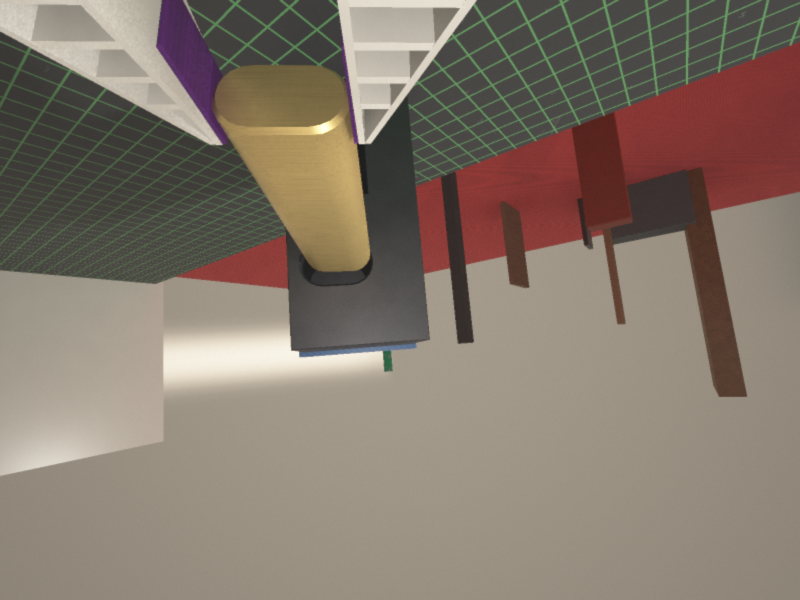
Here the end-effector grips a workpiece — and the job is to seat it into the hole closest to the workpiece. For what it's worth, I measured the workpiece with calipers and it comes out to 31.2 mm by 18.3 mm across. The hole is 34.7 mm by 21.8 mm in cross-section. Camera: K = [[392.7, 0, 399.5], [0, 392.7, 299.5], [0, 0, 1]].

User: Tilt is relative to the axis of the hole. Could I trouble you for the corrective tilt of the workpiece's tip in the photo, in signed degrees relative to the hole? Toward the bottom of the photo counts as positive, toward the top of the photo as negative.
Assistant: -4°
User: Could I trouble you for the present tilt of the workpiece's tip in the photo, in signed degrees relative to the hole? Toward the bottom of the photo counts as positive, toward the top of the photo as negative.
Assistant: +4°
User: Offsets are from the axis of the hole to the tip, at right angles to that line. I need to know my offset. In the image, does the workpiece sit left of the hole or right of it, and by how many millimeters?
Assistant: Right of it, 1.1 mm
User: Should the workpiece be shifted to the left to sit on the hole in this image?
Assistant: Yes
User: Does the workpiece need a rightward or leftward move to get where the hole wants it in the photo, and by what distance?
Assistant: Leftward, 1.1 mm
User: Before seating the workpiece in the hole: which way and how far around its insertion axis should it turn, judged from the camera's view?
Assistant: counterclockwise 3°
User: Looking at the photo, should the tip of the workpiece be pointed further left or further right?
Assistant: It should be pointed further left.
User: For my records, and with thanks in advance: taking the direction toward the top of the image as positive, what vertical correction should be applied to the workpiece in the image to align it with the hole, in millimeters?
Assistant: -3.7 mm
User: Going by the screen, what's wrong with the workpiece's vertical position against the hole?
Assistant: It's high
